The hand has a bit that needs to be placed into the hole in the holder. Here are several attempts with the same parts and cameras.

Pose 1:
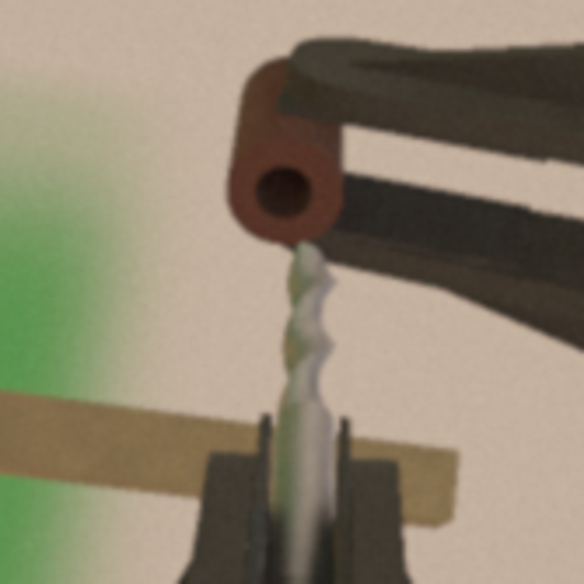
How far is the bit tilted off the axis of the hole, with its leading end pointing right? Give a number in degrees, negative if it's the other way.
0.0
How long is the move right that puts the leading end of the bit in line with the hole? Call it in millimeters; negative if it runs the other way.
-4.2
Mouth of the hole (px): (284, 192)

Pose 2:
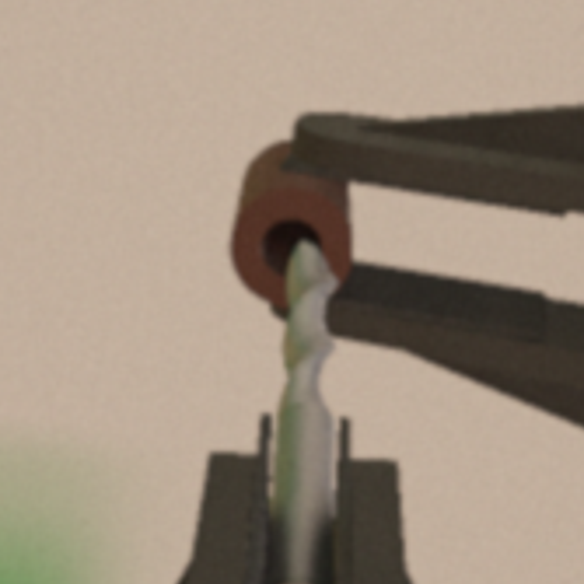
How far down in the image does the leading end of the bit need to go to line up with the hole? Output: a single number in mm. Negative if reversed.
0.0
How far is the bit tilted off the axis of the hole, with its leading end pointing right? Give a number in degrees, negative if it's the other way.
1.0
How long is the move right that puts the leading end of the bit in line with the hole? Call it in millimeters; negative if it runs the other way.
-2.7
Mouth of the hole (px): (291, 248)

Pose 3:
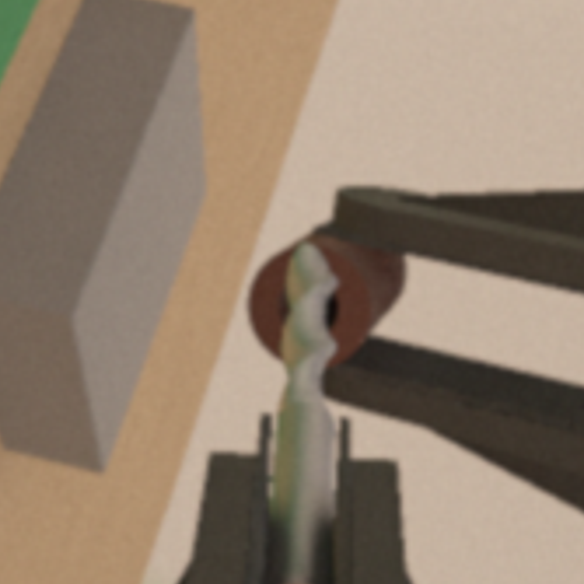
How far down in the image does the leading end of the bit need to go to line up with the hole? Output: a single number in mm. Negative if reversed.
5.7
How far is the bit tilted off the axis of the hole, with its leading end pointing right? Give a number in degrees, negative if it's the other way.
-9.5
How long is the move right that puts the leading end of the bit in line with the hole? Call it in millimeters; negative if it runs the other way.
-1.1
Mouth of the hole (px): (308, 307)

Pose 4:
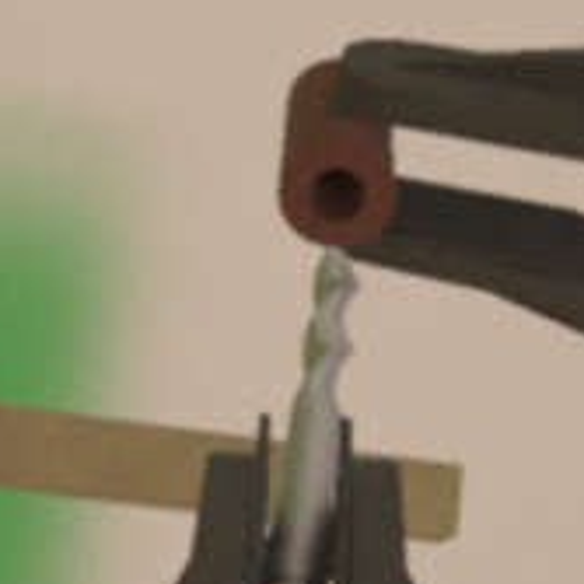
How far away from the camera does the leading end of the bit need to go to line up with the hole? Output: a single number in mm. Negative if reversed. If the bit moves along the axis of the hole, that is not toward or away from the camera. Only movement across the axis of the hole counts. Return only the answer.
-1.4
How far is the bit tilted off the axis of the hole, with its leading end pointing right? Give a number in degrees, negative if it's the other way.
3.3
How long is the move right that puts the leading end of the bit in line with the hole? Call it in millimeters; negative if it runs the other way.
-0.7
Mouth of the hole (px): (336, 195)
